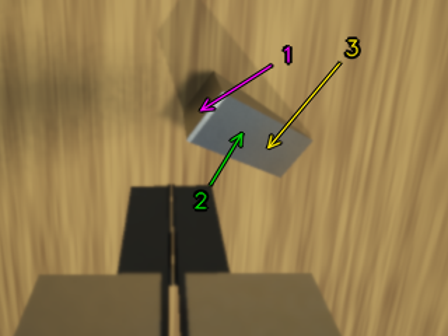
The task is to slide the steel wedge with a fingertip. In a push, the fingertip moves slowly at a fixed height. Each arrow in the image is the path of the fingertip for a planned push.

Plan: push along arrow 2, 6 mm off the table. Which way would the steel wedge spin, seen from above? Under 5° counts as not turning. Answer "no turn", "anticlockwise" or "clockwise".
anticlockwise
